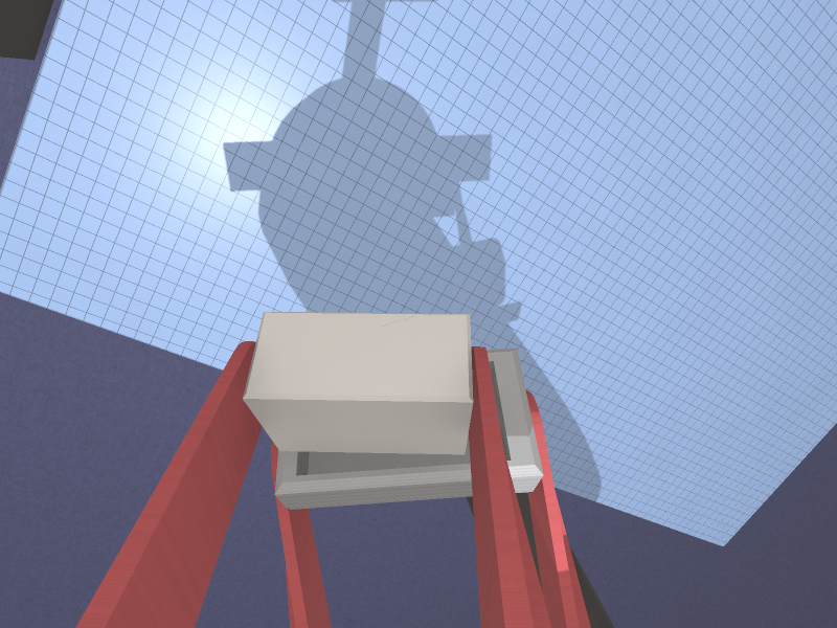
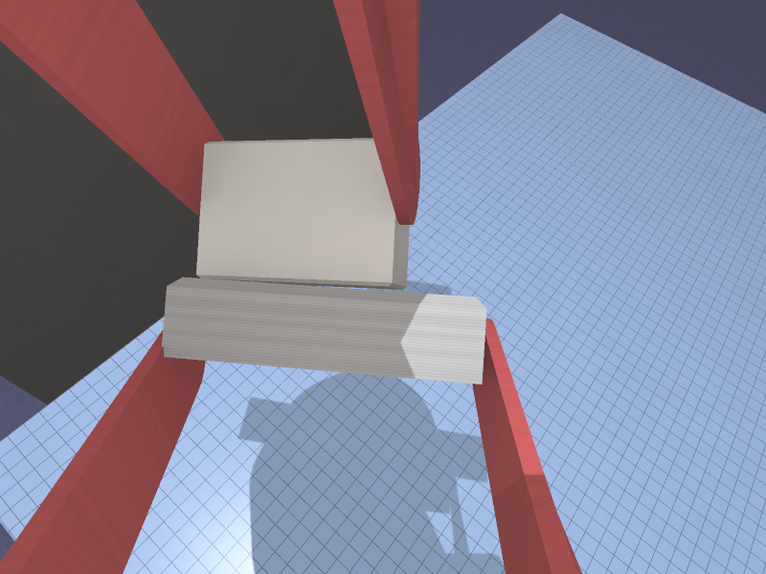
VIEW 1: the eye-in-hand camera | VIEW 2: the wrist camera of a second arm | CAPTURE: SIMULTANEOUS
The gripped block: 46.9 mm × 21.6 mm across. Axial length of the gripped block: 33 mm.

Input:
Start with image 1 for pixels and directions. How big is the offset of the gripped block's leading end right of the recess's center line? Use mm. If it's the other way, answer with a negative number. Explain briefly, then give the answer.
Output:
Leading end at (375, 414), recess at (401, 414)
Gap along the axis ≈ 0.6 mm
Pushed straight in, it lands at (375, 415)
Its miss has a component of 25.9 px left
Scale that way ≈ 3.75 px/mm
Offset = 25.9 / 3.75 = 6.9 mm
Answer: -6.9

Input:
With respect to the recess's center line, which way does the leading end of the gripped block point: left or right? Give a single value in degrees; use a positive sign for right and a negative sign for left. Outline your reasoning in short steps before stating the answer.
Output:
Leading end at (375, 414)
30 mm back along its center line: (362, 358)
If it were straight, that would be at (365, 358)
The difference has a component of 2.9 px left
At about 4.62 px/mm, that's 2.9 / 4.62 = 0.6 mm
Its rear end leans asin(0.6 / 30) = 1° that way, so its leading end points right
Answer: +1

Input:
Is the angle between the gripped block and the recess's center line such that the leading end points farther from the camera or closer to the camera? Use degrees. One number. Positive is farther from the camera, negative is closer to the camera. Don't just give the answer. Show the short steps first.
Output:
Leading end at (375, 414)
30 mm back along its center line: (362, 358)
If it were straight, that would be at (365, 358)
The difference has a component of 0.4 px farther from the camera
At about 4.0 px/mm, that's 0.4 / 4.0 = 0.1 mm
Its rear end leans asin(0.1 / 30) = 0° that way
Answer: 0

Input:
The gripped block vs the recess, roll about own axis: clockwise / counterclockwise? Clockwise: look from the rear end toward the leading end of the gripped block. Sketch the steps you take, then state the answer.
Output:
Across its leading end, its midline runs from (291, 412) to (460, 415)
Matched to the recess, that would run from (290, 420) to (460, 407)
So it's rolled about 6° clockwise
Answer: Clockwise
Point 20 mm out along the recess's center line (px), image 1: (399, 380)
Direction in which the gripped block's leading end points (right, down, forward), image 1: [0.02, 0.56, 0.83]
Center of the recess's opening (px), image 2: (333, 288)
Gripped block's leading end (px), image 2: (306, 284)
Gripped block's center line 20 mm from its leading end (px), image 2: (311, 204)
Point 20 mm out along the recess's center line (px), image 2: (339, 208)
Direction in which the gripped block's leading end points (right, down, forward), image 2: [-0.05, 1.00, -0.03]
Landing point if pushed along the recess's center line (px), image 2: (306, 286)

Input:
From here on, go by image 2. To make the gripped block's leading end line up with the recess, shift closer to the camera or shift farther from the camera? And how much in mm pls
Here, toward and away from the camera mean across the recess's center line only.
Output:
1.9 mm closer

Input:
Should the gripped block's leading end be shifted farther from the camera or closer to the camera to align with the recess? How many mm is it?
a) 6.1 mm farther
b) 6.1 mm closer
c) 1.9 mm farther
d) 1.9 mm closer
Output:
d

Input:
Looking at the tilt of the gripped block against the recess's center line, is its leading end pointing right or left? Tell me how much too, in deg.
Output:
1° right
